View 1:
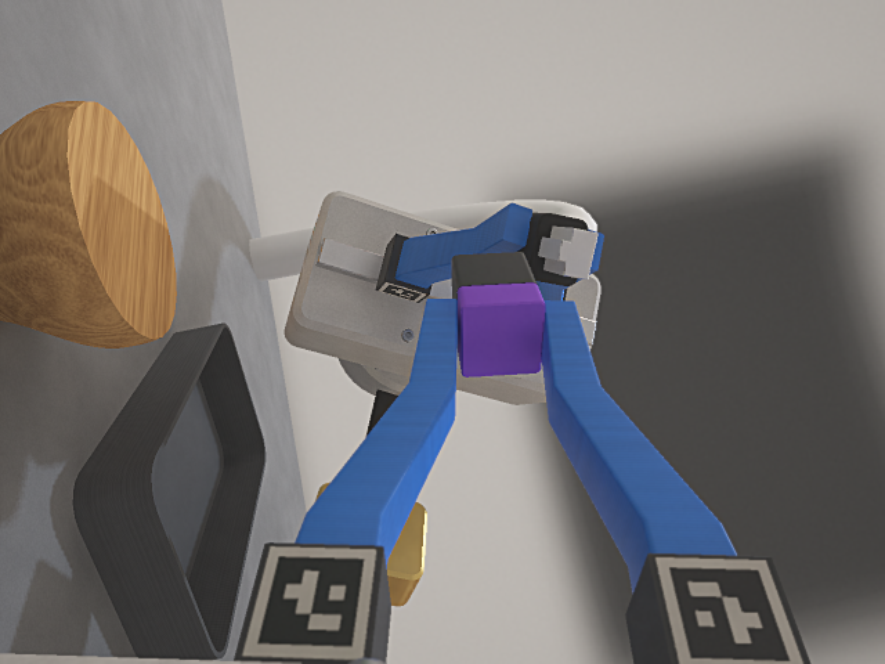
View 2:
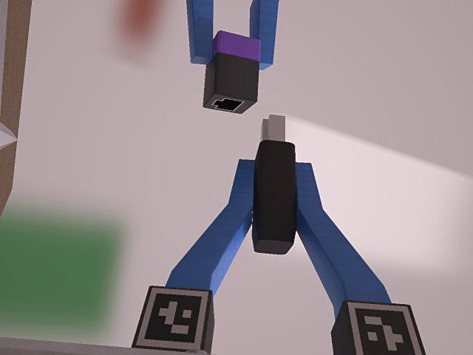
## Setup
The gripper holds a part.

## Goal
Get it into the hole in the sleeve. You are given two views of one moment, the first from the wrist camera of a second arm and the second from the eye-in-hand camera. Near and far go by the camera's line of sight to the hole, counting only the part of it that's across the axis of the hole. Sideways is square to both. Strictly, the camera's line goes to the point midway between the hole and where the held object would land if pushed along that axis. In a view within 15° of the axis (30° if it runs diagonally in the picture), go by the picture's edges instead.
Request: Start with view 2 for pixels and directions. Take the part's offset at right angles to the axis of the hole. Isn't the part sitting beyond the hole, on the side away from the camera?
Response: Yes
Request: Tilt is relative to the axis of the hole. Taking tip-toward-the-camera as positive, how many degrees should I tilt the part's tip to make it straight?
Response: 21 degrees
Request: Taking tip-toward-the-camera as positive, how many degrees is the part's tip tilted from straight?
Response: -21 degrees
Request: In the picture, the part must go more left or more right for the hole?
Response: More left
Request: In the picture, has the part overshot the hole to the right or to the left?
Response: It has overshot to the right.
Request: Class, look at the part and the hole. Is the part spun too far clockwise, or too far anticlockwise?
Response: anticlockwise
